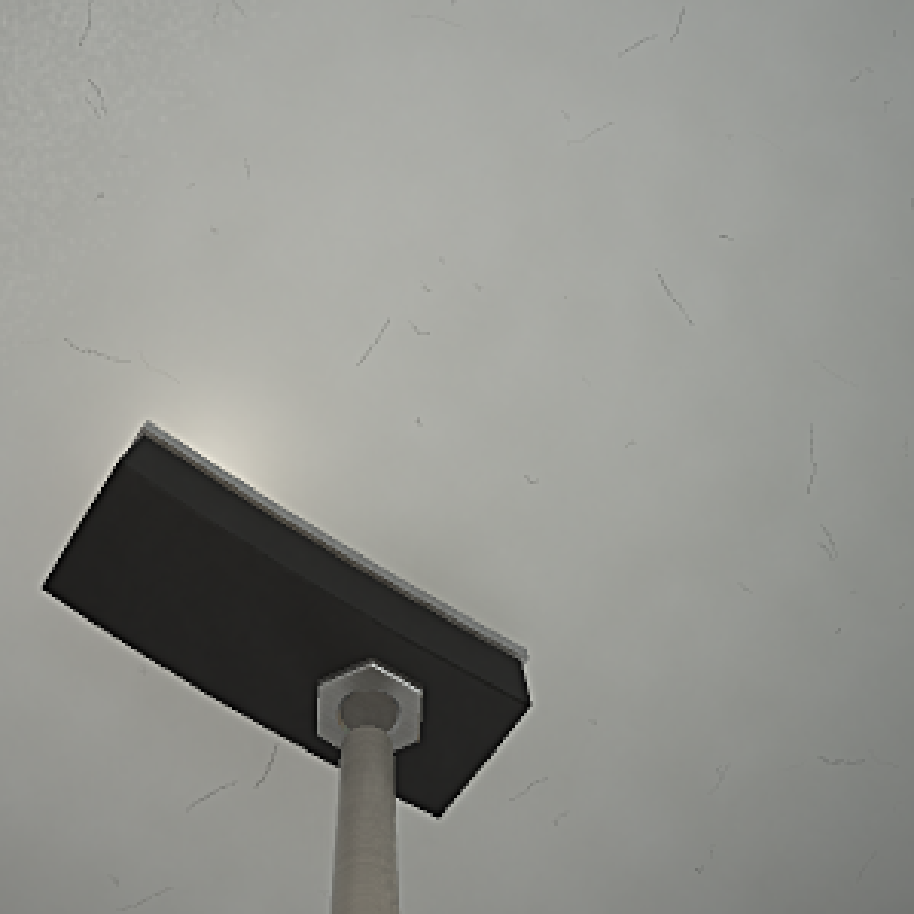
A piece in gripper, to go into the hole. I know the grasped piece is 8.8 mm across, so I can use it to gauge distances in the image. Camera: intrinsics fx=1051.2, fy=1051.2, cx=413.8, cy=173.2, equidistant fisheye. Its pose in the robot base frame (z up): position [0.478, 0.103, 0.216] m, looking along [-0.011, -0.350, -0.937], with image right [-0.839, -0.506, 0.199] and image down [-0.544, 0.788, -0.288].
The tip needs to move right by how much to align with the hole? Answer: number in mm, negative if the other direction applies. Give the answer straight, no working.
0.0
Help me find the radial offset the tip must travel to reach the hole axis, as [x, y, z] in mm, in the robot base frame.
[-0.1, 0.2, -0.1]
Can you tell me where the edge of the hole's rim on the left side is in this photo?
(340, 713)
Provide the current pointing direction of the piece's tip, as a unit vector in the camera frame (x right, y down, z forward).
[-0.03, 0.08, 1.00]
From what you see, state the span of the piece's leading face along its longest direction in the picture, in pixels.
52 px
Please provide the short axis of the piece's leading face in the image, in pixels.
44 px
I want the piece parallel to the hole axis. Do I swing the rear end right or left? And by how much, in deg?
left, 1°
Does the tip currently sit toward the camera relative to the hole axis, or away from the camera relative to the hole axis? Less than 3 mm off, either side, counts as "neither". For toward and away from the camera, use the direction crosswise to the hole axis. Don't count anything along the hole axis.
neither
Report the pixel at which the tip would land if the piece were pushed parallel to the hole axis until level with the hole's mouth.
(369, 714)
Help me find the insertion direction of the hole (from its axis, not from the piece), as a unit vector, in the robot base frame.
[0.00, -0.35, -0.94]
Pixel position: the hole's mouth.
(369, 715)
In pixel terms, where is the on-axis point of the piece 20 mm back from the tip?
(366, 805)
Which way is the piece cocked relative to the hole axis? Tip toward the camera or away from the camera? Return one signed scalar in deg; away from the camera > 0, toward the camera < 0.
5
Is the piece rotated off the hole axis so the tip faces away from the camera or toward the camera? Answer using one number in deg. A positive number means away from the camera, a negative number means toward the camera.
5
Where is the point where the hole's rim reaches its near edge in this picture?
(370, 691)
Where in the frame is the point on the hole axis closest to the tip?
(367, 749)
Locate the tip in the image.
(367, 748)
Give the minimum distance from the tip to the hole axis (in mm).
0.2 mm
